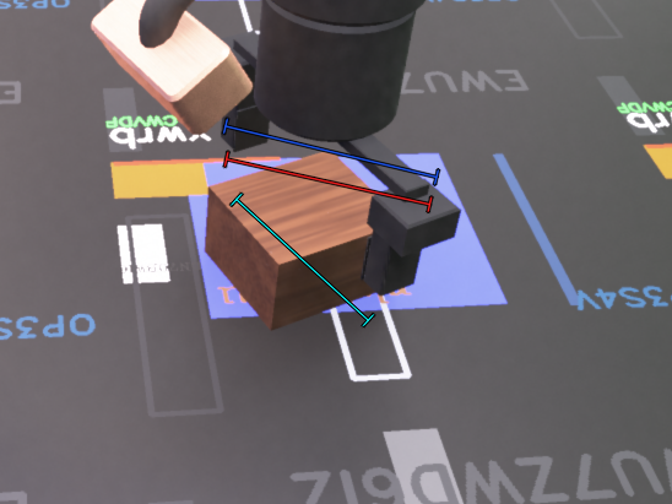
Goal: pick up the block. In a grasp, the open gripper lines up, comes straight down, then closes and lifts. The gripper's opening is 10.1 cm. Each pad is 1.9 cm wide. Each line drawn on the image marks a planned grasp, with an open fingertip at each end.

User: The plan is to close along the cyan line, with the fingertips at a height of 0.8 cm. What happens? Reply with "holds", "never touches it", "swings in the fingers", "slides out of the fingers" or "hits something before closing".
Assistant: holds
